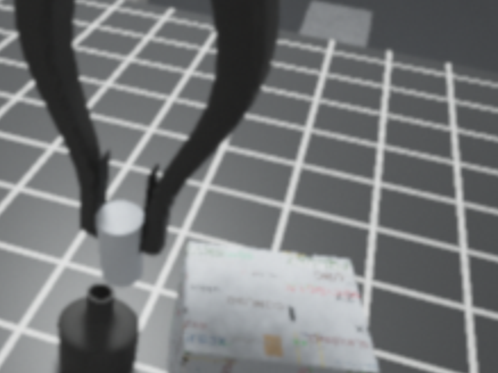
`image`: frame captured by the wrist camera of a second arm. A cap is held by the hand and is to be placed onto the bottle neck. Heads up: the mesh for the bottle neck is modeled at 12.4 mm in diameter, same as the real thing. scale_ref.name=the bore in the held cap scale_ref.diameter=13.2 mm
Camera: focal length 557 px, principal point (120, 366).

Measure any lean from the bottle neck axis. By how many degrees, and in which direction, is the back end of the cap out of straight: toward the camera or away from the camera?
7.2°, toward the camera

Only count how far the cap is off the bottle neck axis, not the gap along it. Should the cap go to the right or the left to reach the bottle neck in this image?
The left

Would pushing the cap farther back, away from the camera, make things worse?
No

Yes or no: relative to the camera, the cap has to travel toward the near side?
No

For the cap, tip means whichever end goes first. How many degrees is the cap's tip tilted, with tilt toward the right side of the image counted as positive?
5.3°

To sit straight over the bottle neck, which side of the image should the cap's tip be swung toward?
Left

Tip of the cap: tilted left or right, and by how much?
Right by 5.3°
